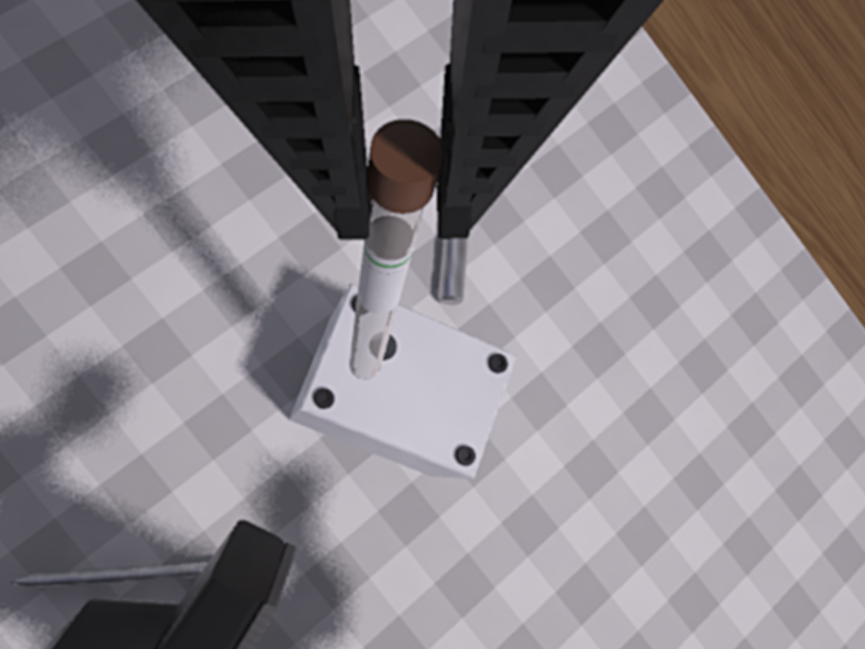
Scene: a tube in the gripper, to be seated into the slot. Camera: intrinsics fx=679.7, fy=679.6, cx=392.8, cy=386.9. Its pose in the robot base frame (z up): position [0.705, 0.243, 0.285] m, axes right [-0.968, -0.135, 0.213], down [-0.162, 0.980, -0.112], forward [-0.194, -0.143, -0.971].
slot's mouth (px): [383, 346]
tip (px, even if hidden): [364, 365]
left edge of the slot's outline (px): [369, 345]
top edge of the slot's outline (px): [383, 332]
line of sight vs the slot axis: 15.2°
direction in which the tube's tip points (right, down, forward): [-0.10, 0.28, 0.95]
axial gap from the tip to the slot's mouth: 27.9 mm
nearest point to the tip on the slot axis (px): [403, 328]
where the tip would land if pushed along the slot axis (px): [348, 378]
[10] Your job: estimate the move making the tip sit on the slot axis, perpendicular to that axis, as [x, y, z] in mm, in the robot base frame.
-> [-9.1, -11.8, 0.0]
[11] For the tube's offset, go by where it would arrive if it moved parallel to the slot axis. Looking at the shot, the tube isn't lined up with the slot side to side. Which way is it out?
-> Left
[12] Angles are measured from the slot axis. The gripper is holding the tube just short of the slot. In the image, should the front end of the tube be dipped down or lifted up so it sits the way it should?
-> up
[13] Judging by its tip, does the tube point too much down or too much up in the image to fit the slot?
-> down
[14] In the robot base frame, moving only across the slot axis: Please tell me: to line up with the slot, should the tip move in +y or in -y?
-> -y
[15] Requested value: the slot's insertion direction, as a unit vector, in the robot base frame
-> [0.00, 0.00, -1.00]
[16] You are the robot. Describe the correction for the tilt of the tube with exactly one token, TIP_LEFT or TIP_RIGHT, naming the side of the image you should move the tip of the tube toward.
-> TIP_LEFT
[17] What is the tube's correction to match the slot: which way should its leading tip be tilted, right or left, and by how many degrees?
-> Left, 6.2 degrees
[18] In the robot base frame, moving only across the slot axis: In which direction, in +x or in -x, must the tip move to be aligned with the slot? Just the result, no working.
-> -x
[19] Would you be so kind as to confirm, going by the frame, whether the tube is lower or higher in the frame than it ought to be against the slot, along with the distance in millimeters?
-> Lower, 10.4 mm
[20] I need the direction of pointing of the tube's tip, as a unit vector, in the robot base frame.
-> [-0.13, 0.15, -0.98]
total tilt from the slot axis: 11.7°
